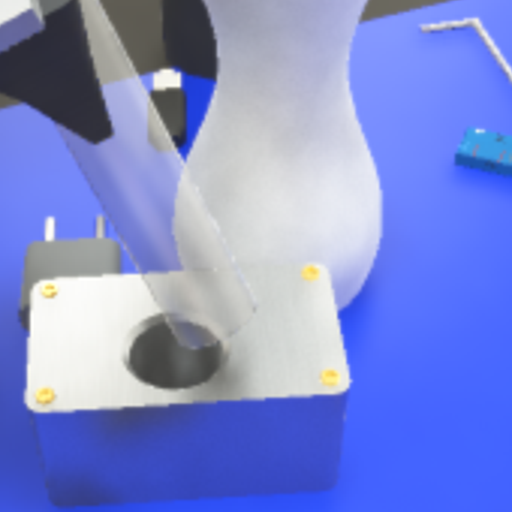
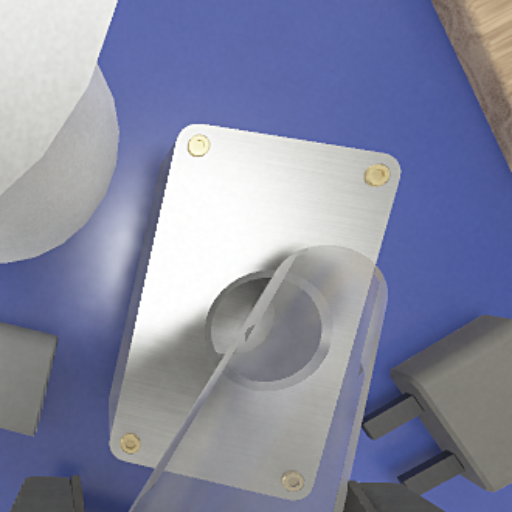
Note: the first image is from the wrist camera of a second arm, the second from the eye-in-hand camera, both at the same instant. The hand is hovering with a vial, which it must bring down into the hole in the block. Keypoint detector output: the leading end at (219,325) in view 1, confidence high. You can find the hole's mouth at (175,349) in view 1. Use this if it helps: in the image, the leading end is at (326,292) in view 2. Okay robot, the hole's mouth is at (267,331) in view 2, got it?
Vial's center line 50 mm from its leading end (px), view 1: (130,163)
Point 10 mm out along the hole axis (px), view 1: (174,324)
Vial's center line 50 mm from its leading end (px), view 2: (278,410)
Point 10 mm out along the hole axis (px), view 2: (279,336)
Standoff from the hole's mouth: 14.5 mm
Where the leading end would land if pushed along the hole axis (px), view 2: (305,289)
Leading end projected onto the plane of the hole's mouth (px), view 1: (219,362)
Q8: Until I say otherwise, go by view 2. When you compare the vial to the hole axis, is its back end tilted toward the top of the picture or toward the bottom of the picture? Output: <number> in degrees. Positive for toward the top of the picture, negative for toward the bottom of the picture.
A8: -27
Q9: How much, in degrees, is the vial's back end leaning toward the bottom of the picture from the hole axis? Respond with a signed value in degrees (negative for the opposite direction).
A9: 27
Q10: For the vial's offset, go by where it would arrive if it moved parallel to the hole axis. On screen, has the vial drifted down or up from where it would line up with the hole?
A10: Up
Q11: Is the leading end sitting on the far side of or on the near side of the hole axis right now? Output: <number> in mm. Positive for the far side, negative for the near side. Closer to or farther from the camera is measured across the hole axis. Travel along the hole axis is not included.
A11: 4.8
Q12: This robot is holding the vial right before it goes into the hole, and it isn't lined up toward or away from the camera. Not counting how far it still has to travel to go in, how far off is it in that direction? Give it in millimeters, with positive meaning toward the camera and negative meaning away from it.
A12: -4.8 mm
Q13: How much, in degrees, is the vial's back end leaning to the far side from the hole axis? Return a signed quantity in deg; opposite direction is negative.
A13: -20
